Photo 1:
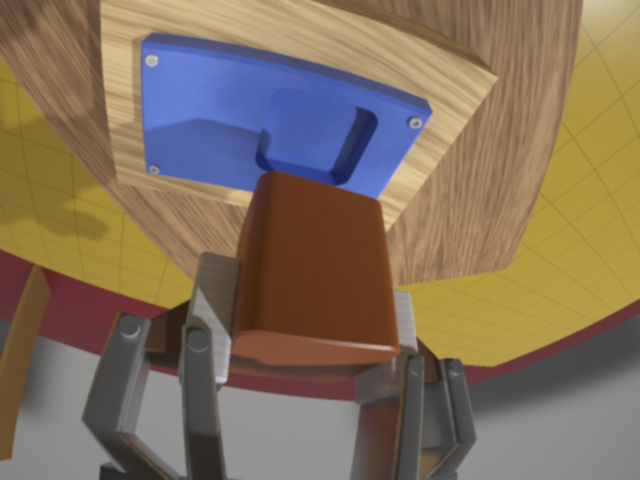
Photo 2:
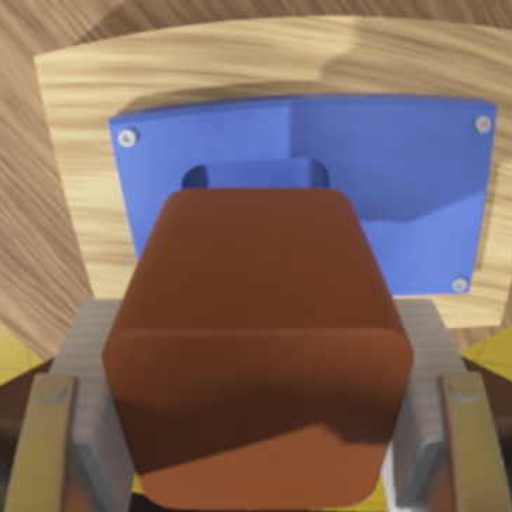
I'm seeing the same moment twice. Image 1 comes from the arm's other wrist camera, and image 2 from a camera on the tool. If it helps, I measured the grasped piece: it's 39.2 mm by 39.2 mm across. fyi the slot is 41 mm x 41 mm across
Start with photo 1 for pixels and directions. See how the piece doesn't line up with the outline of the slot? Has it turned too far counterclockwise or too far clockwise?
clockwise
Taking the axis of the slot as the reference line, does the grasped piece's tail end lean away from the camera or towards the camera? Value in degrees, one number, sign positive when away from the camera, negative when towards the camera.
0
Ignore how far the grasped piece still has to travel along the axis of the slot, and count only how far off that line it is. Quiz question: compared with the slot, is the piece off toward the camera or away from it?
Away from it
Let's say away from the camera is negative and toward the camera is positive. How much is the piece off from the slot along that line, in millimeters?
-6.2 mm
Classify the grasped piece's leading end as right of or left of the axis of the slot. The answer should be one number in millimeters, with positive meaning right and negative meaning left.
-1.8
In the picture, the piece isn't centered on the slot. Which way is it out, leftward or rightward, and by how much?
Leftward, 1.8 mm
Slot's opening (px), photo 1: (313, 142)
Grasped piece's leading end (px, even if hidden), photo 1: (305, 223)
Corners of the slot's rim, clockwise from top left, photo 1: (273, 84), (383, 114), (344, 188), (252, 168)
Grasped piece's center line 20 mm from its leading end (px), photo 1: (304, 276)
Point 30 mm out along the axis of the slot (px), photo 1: (312, 198)
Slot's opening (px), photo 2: (258, 228)
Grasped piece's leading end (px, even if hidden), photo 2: (257, 271)
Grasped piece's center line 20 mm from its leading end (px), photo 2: (257, 326)
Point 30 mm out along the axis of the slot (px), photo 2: (259, 283)
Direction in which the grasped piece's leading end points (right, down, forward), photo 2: [0.00, -0.63, 0.78]
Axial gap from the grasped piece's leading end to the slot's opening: 35.4 mm
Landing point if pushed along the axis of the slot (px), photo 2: (257, 207)
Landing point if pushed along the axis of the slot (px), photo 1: (308, 154)
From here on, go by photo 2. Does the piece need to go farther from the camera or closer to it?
Farther from the camera, by 6.4 mm.
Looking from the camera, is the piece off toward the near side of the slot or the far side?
Near side
